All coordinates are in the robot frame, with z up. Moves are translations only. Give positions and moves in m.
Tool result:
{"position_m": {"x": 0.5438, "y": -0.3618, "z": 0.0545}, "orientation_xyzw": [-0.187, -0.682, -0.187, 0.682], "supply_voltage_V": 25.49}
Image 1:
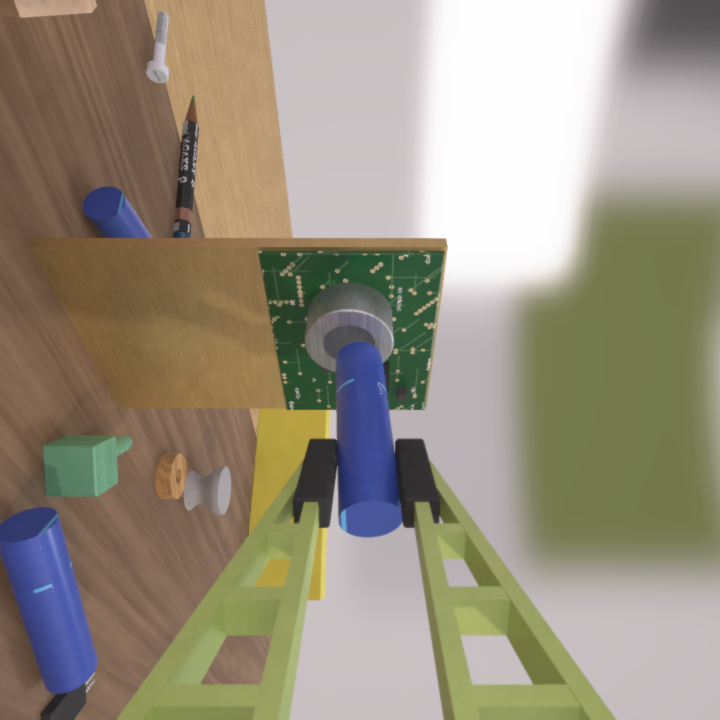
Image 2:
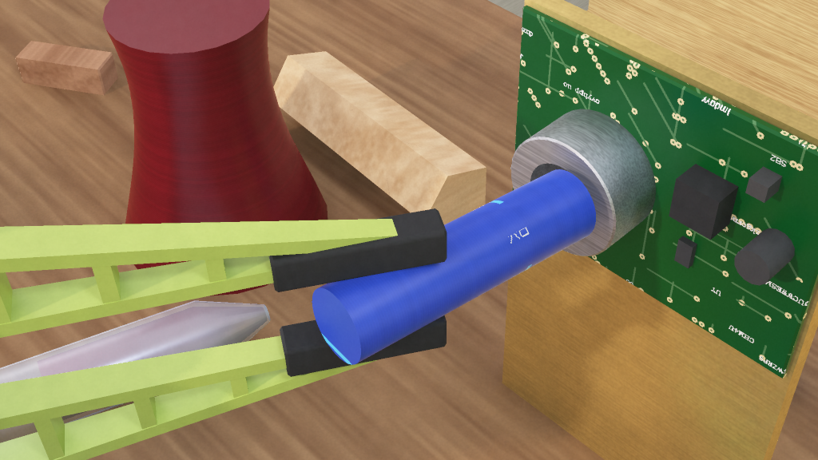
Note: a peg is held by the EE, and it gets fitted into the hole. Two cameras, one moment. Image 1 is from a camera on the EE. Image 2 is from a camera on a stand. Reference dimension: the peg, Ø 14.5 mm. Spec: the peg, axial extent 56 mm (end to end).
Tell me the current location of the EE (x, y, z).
{"x": 0.5438, "y": -0.3618, "z": 0.0545}
